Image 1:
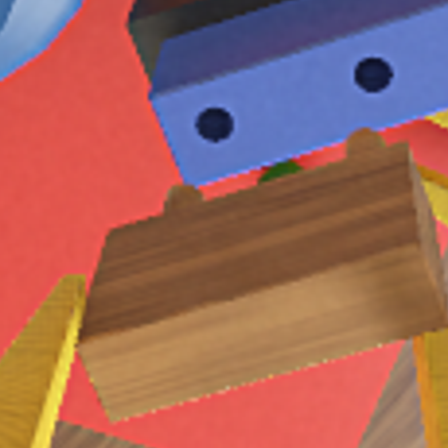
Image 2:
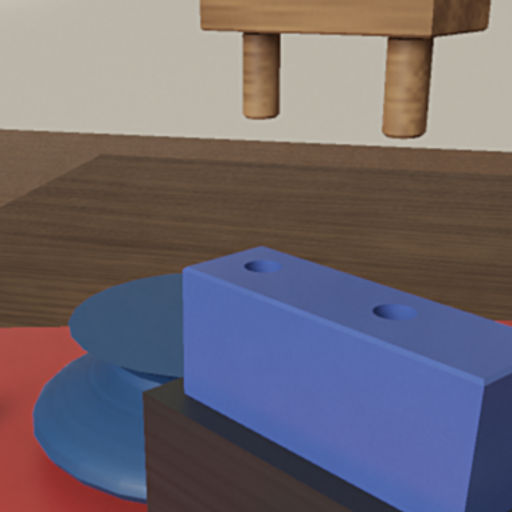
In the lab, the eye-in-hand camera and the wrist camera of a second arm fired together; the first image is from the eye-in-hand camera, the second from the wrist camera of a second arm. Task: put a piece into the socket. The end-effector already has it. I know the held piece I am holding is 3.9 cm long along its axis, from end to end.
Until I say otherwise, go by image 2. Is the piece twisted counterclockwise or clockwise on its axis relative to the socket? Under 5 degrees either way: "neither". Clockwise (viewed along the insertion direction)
neither
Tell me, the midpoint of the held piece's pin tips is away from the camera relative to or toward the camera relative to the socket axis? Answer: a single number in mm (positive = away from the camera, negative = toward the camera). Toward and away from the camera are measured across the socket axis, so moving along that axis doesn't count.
2.6
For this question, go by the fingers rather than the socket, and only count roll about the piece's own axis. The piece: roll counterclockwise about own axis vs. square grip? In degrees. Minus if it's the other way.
23
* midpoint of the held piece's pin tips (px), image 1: (274, 171)
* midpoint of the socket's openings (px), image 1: (293, 99)
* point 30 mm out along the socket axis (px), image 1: (292, 190)
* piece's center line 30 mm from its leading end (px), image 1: (264, 293)
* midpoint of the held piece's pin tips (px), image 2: (327, 126)
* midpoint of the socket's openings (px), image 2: (324, 287)
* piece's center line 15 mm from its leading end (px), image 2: (330, 19)
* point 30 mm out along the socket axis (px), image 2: (336, 94)
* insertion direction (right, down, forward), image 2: [0.02, 0.89, 0.46]
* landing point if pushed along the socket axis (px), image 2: (317, 282)
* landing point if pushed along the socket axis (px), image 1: (277, 98)
